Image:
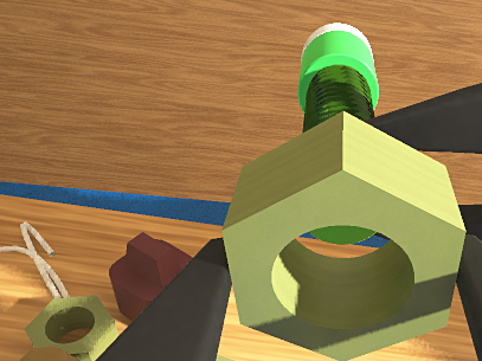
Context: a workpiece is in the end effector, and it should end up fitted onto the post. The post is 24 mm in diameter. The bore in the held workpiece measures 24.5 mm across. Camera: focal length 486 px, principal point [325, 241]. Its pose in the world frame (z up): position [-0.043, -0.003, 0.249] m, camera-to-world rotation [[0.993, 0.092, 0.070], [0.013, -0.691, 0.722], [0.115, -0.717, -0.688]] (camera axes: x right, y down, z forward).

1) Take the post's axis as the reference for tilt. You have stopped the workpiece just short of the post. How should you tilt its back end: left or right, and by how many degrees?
Right, 2°
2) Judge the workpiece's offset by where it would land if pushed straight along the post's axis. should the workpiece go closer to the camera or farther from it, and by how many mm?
farther from the camera, 13.2 mm
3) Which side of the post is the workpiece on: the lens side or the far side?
the lens side
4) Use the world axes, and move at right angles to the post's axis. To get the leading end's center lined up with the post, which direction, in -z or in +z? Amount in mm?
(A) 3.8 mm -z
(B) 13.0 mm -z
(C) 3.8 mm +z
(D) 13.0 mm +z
B
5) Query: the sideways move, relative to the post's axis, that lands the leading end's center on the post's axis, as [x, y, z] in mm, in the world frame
[2.2, -1.1, -13.0]
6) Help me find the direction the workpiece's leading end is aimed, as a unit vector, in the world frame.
[0.03, 1.00, -0.08]
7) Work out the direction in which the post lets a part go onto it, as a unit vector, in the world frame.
[0.00, 1.00, -0.08]
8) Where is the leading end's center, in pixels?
[343, 212]
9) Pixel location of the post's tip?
[343, 211]
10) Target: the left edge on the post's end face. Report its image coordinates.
[300, 213]
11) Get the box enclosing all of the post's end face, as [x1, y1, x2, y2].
[300, 174, 386, 244]
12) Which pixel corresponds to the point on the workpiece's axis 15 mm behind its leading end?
[342, 261]
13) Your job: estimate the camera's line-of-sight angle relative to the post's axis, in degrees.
36
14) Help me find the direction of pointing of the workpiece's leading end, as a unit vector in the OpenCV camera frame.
[0.03, -0.63, 0.78]
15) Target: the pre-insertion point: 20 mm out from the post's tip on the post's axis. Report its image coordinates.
[345, 264]
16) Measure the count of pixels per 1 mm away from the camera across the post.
3.2
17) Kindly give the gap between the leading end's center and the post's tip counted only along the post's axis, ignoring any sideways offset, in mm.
19.1
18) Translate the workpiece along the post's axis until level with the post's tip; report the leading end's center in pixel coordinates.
[341, 165]
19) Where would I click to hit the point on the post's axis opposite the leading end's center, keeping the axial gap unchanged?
[345, 261]
